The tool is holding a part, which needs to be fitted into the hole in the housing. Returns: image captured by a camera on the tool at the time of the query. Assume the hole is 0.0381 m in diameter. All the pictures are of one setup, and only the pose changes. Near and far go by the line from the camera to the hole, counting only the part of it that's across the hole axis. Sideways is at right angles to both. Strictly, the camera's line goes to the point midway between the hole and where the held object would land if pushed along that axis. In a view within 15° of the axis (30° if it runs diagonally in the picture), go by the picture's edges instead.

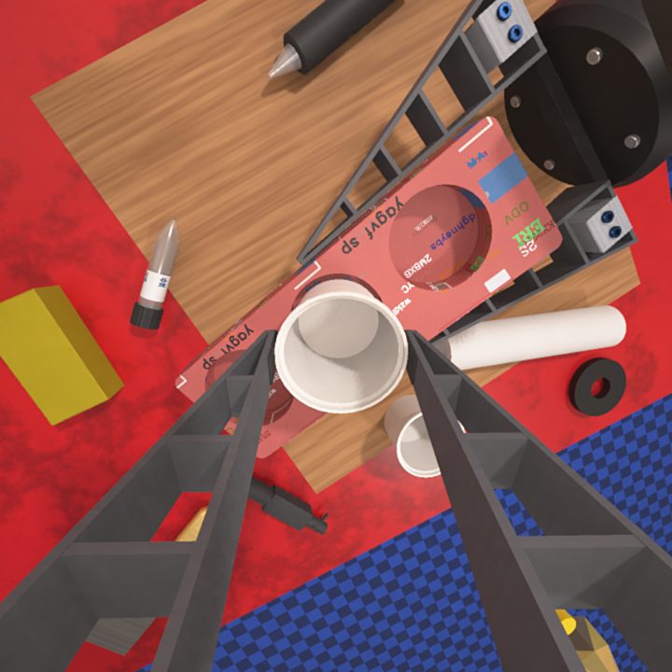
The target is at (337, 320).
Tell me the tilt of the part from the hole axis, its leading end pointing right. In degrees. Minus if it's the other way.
0.0
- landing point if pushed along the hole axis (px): (338, 320)
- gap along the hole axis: 0 mm

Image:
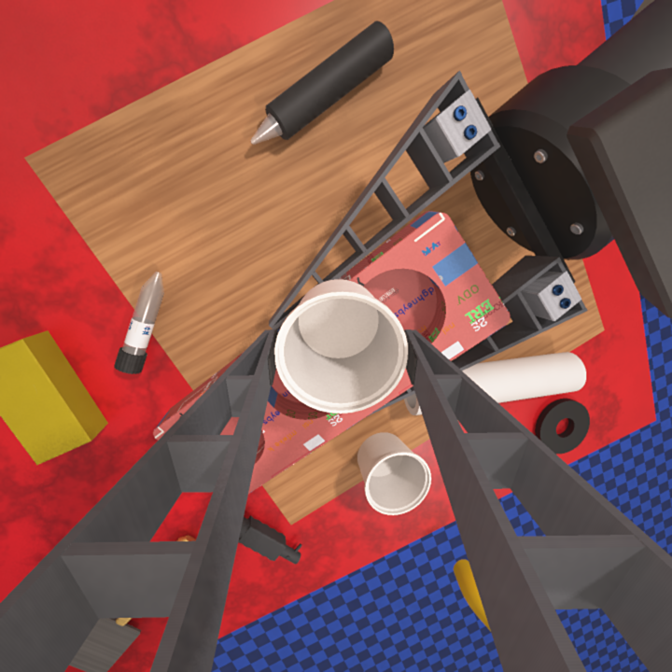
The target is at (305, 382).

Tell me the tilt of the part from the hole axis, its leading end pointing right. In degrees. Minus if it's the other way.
0.0
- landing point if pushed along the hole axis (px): (338, 319)
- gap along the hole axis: 2 mm

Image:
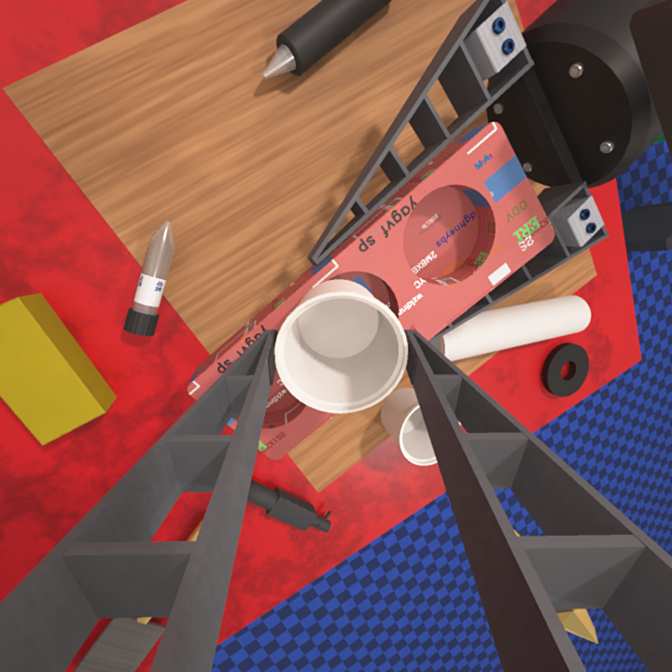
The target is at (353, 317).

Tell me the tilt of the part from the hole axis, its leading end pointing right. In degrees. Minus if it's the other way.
6.7
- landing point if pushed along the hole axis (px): (337, 318)
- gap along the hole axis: 3 mm

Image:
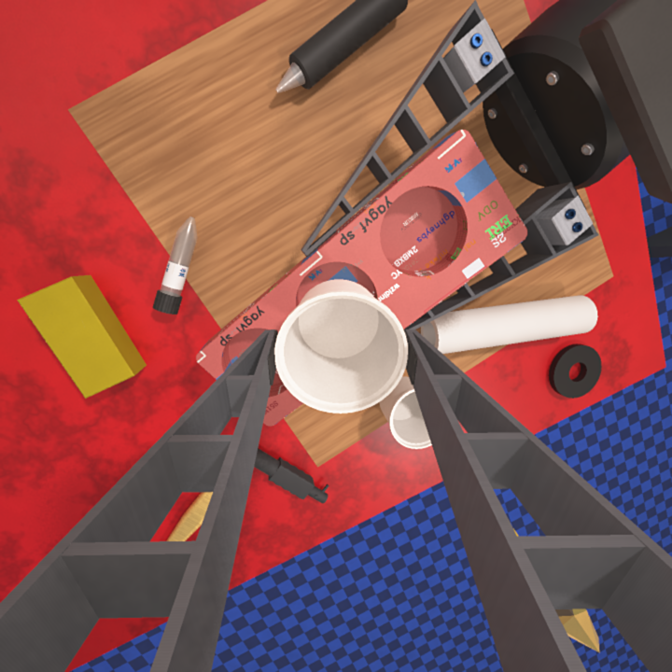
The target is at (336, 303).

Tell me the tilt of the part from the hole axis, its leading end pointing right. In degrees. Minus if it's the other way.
0.0
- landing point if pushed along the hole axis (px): (336, 303)
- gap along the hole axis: 25 mm

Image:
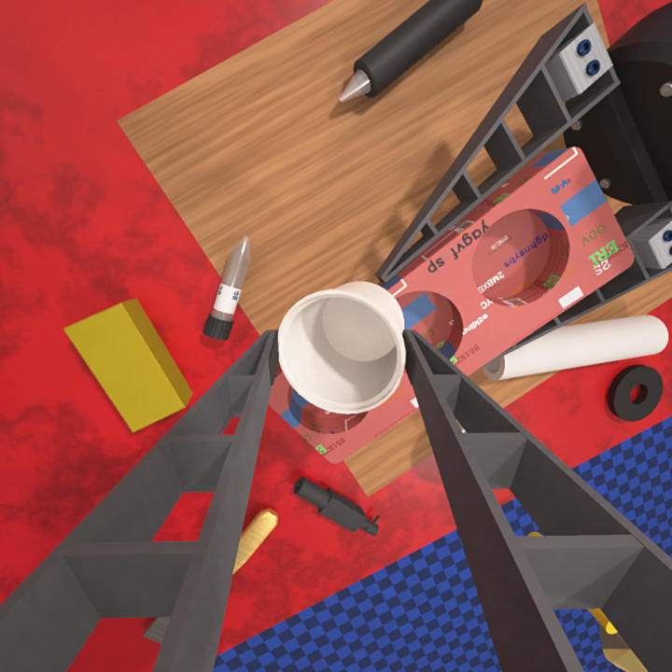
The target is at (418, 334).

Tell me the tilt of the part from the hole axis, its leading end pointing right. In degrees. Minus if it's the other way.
15.1
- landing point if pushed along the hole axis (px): (359, 318)
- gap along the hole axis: 7 mm

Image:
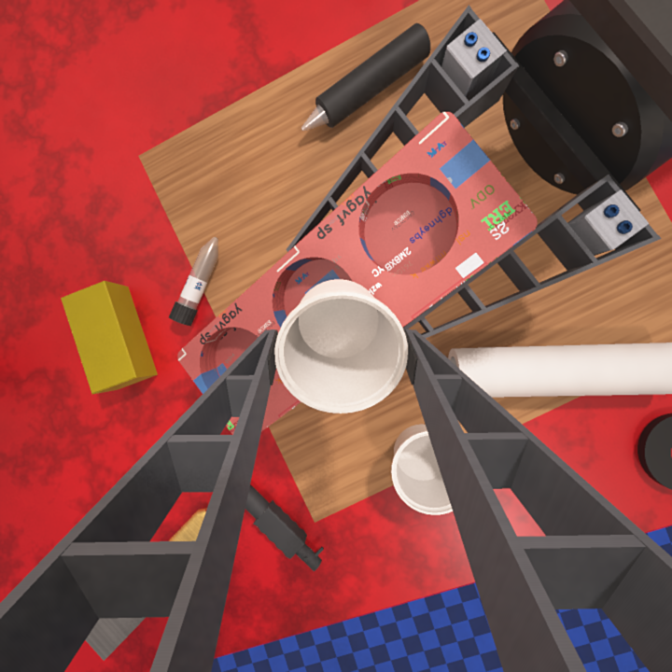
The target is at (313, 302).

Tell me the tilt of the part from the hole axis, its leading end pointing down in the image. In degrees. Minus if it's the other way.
-17.2
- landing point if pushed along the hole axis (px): (342, 319)
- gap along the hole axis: 8 mm
